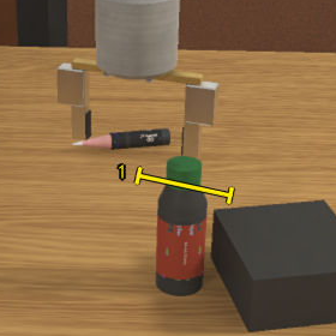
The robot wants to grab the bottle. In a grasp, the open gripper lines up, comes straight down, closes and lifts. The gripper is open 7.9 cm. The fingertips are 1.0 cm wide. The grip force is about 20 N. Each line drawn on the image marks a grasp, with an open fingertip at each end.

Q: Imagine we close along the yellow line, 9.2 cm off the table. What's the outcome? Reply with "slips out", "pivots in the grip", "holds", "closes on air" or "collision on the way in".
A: holds
